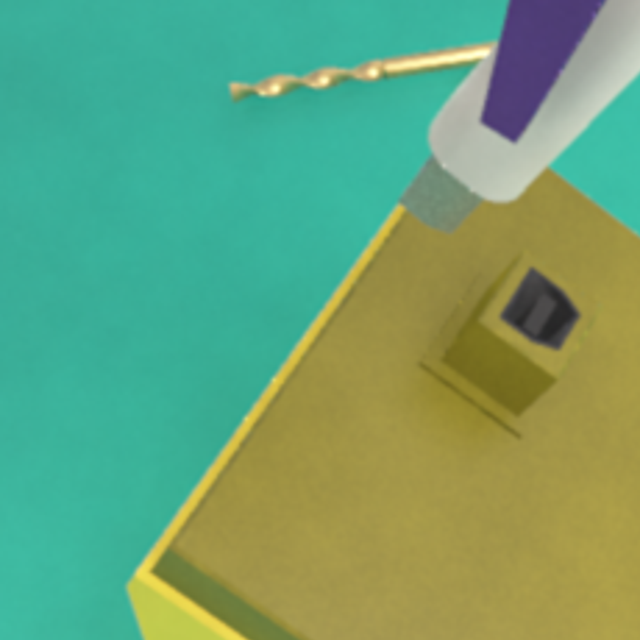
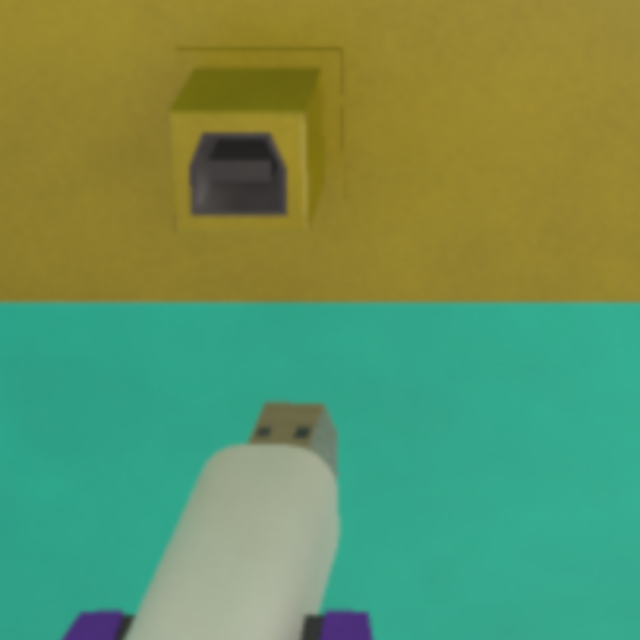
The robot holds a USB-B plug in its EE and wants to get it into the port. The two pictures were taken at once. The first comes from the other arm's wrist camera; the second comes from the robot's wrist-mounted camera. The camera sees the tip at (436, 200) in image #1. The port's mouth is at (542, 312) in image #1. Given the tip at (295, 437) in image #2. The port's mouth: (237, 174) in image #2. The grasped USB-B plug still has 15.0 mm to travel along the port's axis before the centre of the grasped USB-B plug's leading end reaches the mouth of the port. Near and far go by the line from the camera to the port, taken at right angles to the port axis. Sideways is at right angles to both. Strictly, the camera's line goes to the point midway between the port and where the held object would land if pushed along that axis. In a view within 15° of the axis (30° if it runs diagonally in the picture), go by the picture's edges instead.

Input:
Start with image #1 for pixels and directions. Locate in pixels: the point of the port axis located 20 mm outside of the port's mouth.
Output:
(615, 240)
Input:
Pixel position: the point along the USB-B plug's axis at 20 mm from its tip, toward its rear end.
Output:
(515, 111)
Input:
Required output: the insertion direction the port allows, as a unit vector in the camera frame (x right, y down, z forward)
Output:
[-0.37, 0.32, 0.87]
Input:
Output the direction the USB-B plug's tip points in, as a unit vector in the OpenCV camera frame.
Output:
[-0.43, 0.32, 0.84]
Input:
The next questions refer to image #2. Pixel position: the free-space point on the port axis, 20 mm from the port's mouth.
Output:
(196, 266)
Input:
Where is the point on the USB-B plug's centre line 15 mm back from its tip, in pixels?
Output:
(262, 527)
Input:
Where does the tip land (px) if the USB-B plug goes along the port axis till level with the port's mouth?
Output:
(317, 356)
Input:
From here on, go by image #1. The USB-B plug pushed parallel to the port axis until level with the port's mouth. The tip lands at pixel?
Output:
(391, 258)
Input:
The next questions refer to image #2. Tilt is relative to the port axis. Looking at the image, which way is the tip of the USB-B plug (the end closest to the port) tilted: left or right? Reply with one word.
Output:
right
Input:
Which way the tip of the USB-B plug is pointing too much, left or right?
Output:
It points too much to the right.
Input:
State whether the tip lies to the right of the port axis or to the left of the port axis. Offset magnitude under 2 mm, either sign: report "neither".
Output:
Right
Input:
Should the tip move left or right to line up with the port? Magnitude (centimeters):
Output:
Left, 1.38 cm
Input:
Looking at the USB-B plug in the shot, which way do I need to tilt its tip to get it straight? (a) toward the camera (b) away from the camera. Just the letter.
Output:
a
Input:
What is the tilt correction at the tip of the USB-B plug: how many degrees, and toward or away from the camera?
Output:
2° toward the camera
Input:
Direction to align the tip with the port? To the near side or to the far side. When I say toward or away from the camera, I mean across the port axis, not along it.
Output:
Near side
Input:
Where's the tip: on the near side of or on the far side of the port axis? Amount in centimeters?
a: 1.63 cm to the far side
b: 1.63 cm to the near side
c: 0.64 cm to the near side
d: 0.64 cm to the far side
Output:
a
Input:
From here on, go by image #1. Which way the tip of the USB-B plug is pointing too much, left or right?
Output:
It points too much to the left.
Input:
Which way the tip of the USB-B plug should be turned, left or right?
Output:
It should be turned to the right.
